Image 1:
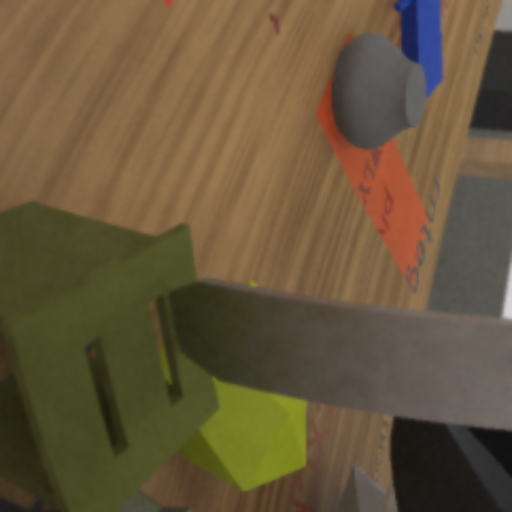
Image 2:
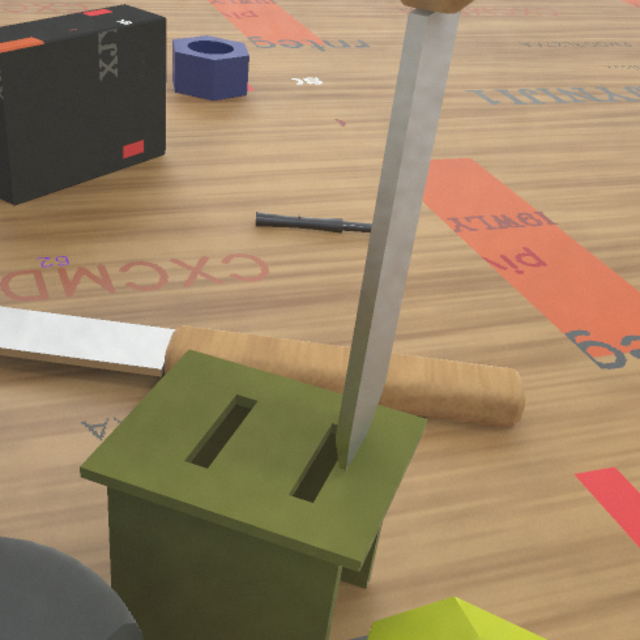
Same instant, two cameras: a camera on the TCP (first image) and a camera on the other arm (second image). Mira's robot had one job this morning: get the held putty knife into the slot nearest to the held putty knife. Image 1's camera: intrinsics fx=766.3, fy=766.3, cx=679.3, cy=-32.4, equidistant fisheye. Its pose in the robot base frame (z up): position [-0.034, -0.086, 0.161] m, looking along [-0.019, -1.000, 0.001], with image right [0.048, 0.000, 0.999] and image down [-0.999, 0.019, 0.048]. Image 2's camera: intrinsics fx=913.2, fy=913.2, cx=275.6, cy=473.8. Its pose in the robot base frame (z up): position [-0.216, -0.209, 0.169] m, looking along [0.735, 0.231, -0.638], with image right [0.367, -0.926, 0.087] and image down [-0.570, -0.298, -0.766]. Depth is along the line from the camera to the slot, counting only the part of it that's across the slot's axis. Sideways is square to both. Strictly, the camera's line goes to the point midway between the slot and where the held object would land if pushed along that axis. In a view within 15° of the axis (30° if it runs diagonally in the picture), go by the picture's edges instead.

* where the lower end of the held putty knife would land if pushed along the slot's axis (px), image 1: (174, 321)

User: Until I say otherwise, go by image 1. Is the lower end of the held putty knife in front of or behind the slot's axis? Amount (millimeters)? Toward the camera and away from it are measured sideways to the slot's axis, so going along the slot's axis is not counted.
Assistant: behind, 1 mm
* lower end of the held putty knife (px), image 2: (353, 450)
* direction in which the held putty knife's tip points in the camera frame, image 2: [-0.10, 0.79, 0.61]
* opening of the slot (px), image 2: (323, 460)
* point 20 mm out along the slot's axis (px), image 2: (339, 355)
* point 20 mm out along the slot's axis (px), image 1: (263, 379)
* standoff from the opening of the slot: 0 mm
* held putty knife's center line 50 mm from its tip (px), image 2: (412, 141)
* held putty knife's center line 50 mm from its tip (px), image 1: (444, 369)
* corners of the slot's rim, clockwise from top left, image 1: (149, 303), (163, 294), (183, 396), (171, 407)
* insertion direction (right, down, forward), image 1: [-1.00, -0.05, 0.00]

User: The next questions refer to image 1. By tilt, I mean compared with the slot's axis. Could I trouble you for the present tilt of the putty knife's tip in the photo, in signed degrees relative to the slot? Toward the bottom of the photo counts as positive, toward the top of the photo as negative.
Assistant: +2°

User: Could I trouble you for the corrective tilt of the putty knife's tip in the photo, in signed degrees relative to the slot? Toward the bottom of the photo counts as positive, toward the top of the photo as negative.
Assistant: -2°
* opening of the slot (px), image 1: (166, 352)

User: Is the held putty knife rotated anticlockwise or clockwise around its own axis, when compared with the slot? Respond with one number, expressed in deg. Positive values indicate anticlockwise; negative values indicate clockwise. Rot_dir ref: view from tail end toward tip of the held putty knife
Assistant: -1

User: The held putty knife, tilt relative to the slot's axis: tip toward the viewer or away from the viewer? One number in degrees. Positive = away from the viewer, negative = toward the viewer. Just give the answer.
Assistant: 1
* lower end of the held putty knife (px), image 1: (175, 321)
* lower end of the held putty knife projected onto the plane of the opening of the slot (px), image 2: (353, 452)

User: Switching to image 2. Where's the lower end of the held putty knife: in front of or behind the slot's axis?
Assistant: behind

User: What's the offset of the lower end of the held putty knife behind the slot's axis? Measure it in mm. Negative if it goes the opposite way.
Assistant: 4

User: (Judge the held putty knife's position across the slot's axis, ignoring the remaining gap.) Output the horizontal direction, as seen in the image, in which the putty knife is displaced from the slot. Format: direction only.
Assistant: right

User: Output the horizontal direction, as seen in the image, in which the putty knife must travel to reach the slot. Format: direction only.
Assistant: left
